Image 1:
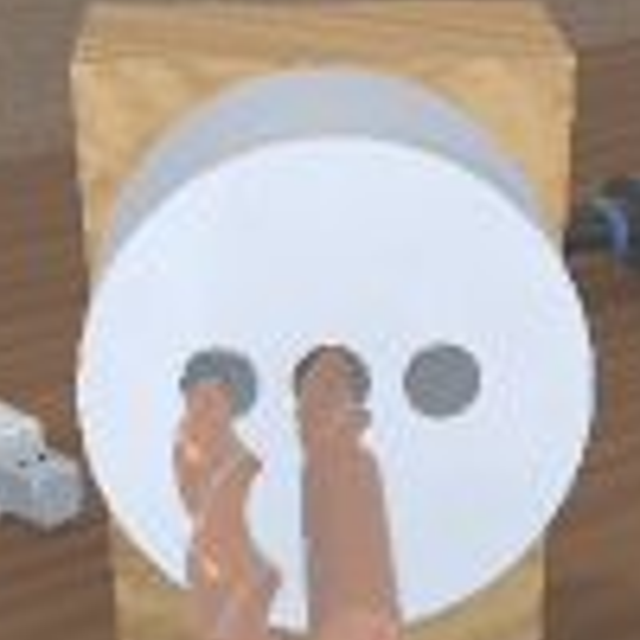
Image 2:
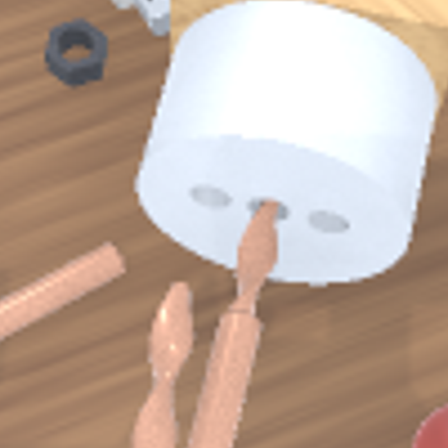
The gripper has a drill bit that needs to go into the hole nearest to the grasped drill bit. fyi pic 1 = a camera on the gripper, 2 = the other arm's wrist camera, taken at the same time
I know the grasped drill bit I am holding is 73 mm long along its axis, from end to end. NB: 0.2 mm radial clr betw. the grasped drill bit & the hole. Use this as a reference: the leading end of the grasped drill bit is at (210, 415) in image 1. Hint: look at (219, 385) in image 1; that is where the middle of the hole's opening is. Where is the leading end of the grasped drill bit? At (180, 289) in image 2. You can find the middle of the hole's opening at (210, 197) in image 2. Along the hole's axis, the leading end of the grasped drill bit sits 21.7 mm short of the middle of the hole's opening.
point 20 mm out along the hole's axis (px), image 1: (217, 469)
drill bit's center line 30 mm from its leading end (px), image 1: (238, 599)
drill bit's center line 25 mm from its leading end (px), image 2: (156, 429)
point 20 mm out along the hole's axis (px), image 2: (184, 294)
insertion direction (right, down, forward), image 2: [0.24, -0.91, 0.33]
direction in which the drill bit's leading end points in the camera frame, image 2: [0.16, -0.95, 0.27]
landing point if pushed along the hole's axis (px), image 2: (209, 180)
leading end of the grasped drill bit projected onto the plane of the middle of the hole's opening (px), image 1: (214, 328)
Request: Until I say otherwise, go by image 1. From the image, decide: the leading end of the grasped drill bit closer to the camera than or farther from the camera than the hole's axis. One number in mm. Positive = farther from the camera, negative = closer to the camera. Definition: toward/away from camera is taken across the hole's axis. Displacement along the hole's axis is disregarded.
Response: -5.6
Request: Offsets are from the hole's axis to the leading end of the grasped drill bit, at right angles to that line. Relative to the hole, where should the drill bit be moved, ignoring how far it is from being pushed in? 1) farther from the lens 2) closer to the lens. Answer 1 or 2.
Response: 1
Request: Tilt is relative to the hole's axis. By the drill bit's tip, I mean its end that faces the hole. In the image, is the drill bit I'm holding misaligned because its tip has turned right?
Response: No
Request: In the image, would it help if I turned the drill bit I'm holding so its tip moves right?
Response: Yes
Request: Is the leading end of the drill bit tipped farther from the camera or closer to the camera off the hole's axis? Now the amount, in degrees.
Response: closer, 4 deg
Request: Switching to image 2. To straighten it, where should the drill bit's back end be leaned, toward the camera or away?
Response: It should be leaned toward the camera.
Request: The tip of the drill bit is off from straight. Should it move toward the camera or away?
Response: away
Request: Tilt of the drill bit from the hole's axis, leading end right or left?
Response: left
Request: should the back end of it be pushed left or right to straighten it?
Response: left
